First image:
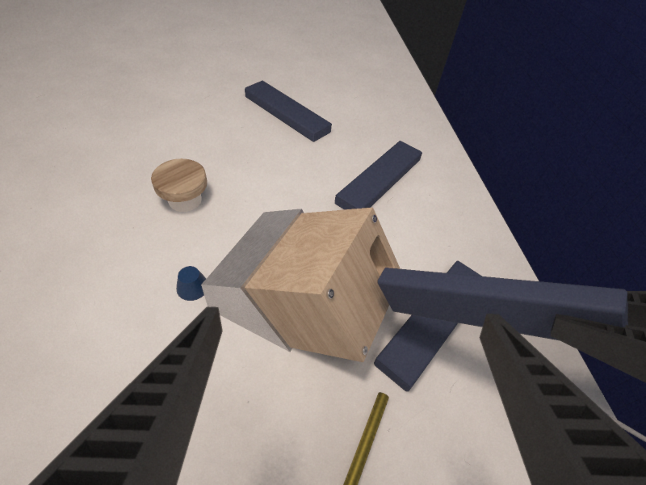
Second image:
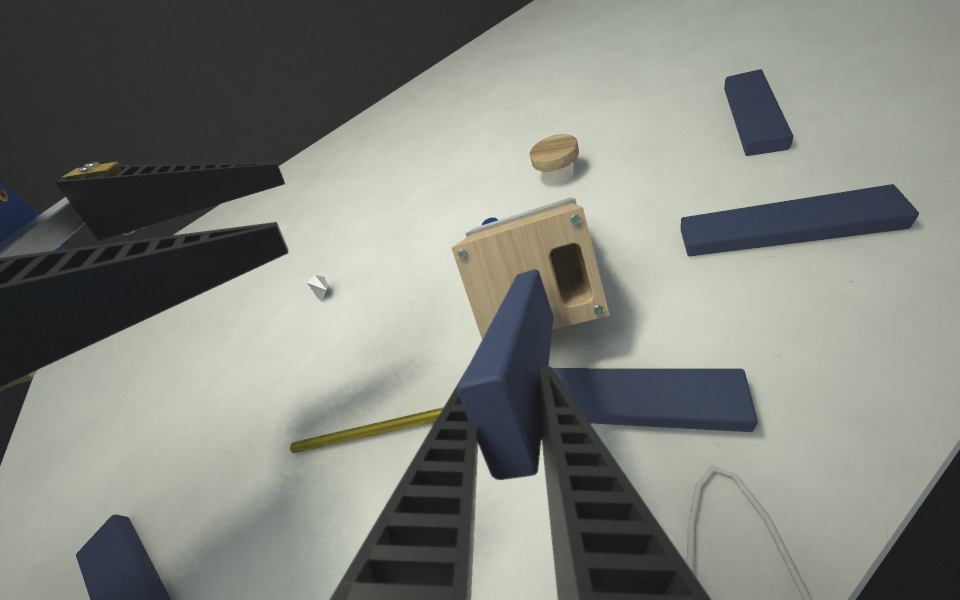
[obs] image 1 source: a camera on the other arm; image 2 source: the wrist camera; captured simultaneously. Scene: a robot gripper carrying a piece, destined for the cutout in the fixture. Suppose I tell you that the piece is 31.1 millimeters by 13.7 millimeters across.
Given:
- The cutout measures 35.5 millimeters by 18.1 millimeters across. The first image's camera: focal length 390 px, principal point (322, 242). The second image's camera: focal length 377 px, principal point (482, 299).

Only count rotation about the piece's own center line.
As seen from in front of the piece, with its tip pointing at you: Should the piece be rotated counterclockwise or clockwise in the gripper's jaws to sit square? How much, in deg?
Counterclockwise, 21°

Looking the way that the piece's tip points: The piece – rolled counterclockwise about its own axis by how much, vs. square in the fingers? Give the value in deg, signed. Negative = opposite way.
21

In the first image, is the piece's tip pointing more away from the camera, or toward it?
Away

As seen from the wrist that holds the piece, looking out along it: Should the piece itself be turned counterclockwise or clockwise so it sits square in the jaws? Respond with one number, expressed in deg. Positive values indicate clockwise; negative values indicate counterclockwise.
21
